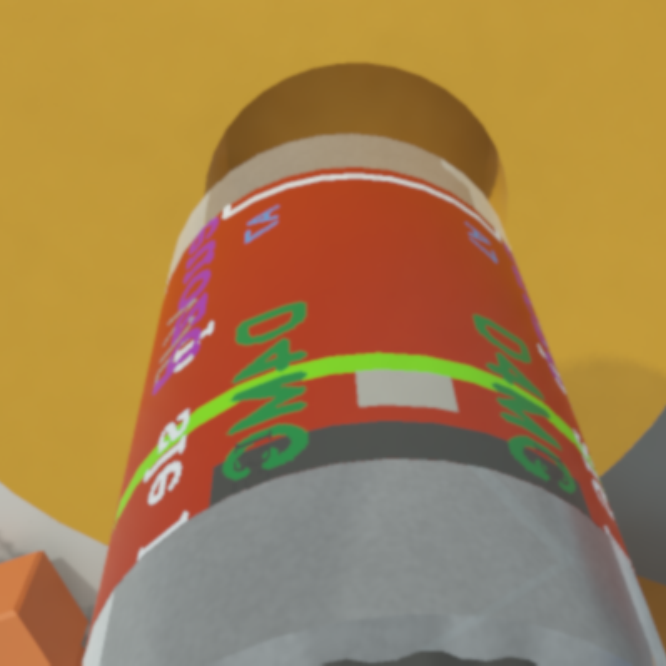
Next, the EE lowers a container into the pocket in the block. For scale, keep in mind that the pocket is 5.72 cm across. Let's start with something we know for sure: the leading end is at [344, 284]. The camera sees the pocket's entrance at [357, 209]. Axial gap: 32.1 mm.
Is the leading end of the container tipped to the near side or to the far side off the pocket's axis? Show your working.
If it were straight, the container would be seen about 28° from end-on
It's seen about 31° from end-on
Its tail end leans 31 - 28 = 3° to the far side, so its leading end points to the near side
Final answer: near side
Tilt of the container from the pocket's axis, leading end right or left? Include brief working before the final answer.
Leading end at [344, 284]
50 mm back along its center line: [361, 508]
If it were straight, that would be at [336, 489]
The difference has a component of 25.9 px right
At about 8.73 px/mm, that's 25.9 / 8.73 = 3.0 mm
Its tail end leans asin(3.0 / 50) = 3° that way, so its leading end points left
Final answer: left
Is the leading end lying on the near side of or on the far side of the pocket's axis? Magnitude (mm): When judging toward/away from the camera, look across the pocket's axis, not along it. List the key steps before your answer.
Leading end at [344, 284], pocket at [357, 209]
Gap along the axis ≈ 32.1 mm
Pushed straight in, it lands at [347, 204]
Its miss has a component of 4.0 px to the near side
Scale that way ≈ 4.87 px/mm
Offset = 4.0 / 4.87 = 0.8 mm
Final answer: 0.8 mm to the near side
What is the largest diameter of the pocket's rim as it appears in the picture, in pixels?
303
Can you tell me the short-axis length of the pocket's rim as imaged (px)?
276
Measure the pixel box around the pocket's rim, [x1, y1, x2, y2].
[204, 62, 507, 340]
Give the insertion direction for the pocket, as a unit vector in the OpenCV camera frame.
[-0.07, -0.36, 0.93]
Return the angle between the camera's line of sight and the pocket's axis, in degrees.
24
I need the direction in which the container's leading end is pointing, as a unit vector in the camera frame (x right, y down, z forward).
[-0.13, -0.41, 0.90]
